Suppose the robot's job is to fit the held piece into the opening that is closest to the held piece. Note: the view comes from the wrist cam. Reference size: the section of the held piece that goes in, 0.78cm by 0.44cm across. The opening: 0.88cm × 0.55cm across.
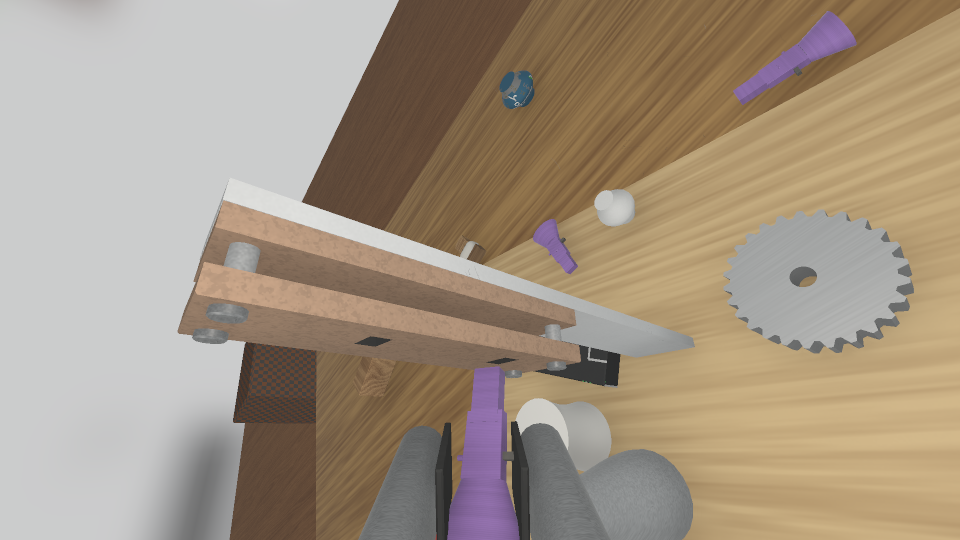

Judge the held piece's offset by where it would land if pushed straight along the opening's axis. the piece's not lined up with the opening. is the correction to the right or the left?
to the right

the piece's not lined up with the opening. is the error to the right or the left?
to the left

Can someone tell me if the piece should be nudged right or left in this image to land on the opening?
It should be nudged right.

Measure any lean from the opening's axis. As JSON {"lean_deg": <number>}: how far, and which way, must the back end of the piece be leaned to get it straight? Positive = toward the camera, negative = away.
{"lean_deg": -12.0}

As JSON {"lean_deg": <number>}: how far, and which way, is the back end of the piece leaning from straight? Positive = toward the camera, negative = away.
{"lean_deg": 12.0}

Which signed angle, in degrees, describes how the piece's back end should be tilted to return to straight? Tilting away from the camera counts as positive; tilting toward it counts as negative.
+12.0°

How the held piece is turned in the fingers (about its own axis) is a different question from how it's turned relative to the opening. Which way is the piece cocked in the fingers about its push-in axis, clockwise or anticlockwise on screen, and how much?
anticlockwise, 23.4°

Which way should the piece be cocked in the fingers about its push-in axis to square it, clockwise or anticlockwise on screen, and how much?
clockwise, 23.4°

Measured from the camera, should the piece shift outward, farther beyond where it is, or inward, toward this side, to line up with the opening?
Outward

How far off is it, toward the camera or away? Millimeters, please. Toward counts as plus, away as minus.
+3.5 mm

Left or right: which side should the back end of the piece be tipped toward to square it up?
Right

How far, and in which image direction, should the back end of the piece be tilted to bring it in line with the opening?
4.8° to the right

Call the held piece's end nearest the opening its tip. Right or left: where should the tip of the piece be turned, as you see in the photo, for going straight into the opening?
left

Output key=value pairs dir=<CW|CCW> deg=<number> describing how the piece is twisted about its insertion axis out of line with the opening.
dir=CW deg=25.5

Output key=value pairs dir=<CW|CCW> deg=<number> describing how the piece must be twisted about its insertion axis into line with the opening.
dir=CCW deg=25.5
